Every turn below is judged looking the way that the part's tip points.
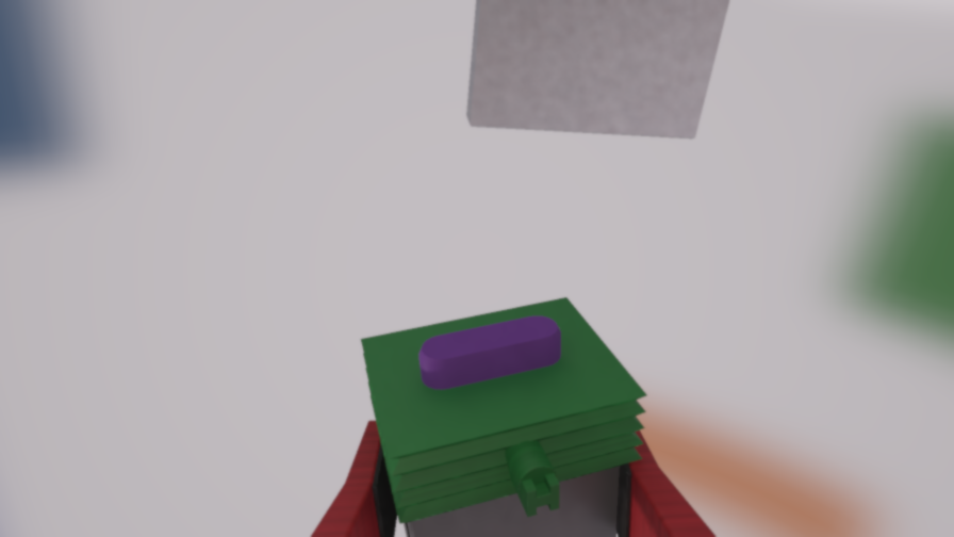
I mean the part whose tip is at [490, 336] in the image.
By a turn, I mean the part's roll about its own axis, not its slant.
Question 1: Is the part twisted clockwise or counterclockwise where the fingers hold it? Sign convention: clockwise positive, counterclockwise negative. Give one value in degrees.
15
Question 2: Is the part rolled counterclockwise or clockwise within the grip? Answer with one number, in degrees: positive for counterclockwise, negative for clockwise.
-15
